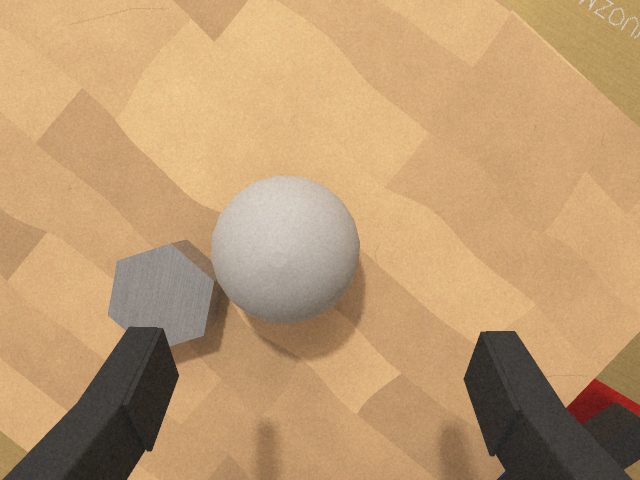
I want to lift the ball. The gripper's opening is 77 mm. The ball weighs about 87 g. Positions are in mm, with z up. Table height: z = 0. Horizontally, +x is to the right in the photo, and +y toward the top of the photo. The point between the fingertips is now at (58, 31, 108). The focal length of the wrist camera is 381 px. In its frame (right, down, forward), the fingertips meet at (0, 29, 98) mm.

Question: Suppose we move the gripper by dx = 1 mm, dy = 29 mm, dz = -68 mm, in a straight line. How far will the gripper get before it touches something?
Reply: About 53 mm

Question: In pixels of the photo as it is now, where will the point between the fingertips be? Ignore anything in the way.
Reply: (323, 227)

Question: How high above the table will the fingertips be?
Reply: 39 mm

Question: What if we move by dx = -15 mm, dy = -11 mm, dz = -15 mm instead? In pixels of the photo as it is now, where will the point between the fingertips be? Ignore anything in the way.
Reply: (272, 369)
